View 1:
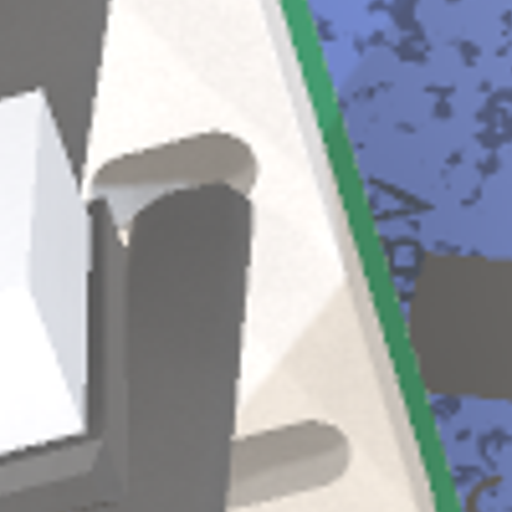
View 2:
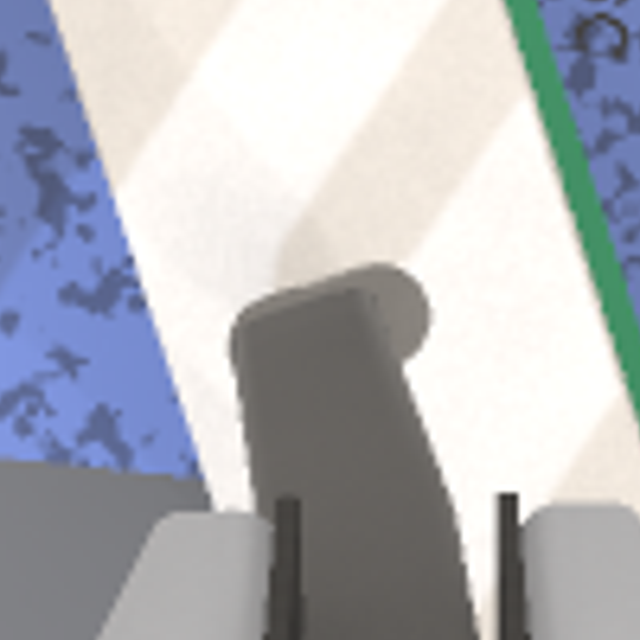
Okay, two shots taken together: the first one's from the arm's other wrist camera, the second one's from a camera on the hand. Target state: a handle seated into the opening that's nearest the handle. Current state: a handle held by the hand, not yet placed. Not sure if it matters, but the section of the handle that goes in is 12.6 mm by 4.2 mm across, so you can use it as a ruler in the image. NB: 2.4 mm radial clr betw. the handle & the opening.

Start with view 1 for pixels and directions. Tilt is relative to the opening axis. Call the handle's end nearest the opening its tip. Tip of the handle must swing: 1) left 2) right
1

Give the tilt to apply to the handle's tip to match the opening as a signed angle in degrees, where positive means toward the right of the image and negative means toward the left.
-6°

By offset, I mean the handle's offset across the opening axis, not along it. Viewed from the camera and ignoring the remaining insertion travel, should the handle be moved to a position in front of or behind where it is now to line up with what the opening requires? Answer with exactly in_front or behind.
in_front

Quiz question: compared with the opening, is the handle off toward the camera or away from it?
Away from it

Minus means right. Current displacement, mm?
-2 mm
